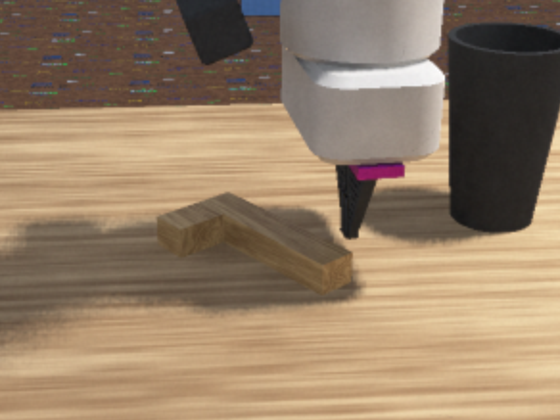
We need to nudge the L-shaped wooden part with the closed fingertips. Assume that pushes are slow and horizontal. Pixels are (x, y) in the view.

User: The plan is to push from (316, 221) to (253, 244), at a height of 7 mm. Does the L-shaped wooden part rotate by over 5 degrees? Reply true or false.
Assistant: true
